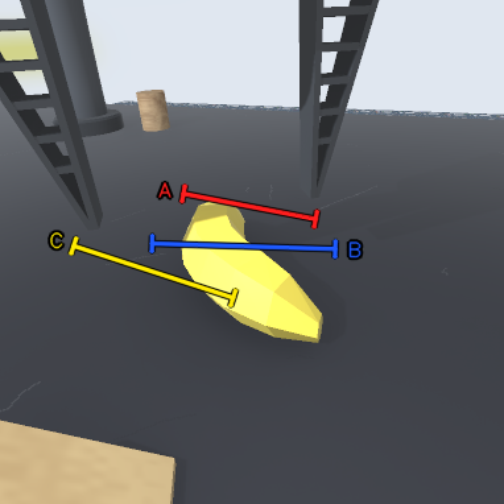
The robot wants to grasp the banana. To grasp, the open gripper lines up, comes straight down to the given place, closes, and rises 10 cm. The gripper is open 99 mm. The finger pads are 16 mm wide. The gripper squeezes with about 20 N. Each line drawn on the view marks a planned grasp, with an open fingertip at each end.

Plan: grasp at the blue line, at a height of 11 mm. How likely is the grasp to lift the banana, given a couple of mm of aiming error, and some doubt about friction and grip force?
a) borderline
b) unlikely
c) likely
c
